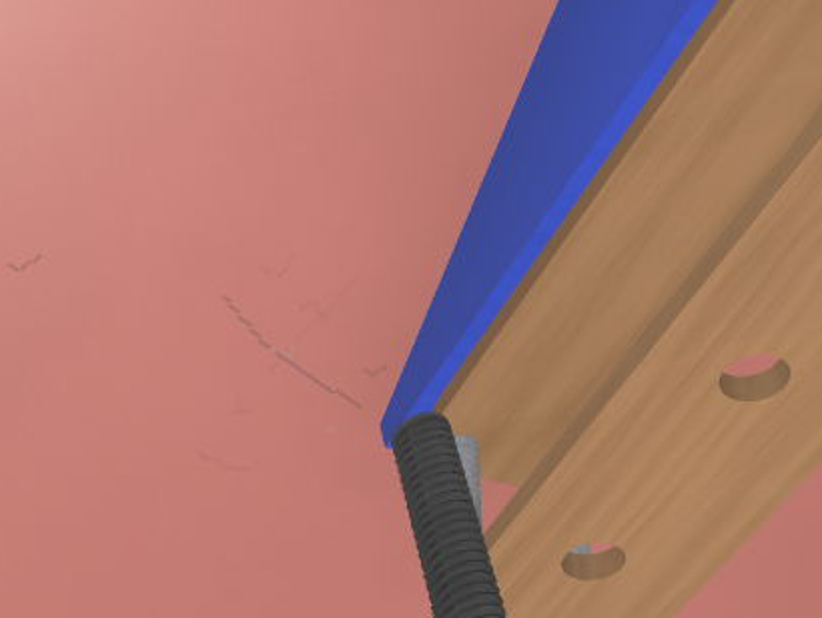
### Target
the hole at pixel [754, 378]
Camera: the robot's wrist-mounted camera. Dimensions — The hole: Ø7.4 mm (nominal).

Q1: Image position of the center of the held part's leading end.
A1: (420, 432)

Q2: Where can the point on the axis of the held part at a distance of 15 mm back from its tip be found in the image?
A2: (460, 578)

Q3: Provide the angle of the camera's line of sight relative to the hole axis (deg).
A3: 55 degrees

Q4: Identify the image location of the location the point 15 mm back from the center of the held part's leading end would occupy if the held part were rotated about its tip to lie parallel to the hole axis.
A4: (418, 587)

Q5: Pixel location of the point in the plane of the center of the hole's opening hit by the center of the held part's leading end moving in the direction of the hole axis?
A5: (420, 403)

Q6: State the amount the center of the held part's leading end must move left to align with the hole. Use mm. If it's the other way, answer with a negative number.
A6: -33.7

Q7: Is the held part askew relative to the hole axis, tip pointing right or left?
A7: Left

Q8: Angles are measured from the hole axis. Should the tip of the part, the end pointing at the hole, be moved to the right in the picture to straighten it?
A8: Yes

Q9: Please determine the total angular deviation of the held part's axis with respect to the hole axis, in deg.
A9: 14 degrees
